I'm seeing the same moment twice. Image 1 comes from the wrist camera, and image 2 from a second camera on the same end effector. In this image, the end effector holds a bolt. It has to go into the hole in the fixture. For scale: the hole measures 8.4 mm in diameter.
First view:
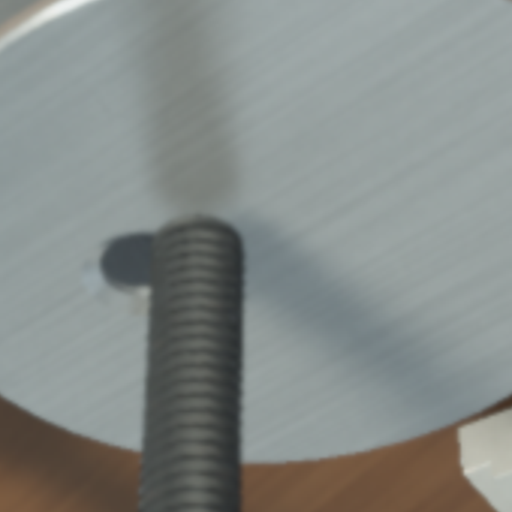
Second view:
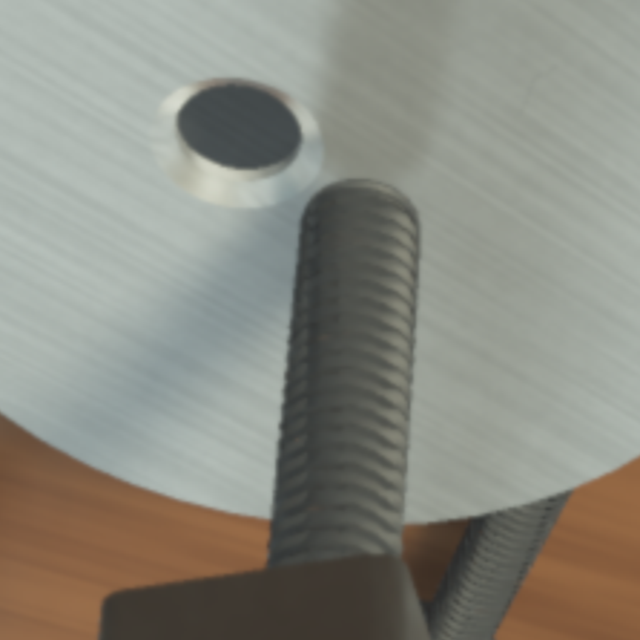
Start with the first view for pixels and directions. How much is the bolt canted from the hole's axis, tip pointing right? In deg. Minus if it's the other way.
3

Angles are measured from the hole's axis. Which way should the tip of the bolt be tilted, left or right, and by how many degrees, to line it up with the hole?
Left, 3 degrees

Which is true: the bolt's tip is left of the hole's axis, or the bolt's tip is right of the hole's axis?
Right

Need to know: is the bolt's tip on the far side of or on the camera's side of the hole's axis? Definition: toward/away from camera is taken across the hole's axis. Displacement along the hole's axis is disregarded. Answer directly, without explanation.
Camera's side

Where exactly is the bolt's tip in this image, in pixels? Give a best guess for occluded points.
[198, 244]

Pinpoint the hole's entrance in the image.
[146, 274]

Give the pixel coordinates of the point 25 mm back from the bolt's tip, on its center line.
[190, 486]

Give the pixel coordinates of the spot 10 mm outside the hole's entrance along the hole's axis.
[147, 363]

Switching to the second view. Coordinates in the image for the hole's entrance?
[236, 145]

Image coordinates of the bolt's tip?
[361, 221]

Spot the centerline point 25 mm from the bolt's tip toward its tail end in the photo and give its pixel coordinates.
[337, 523]

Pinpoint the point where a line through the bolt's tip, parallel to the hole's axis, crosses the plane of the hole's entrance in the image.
[364, 182]

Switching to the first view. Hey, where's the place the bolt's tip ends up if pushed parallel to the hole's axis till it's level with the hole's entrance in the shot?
[197, 214]
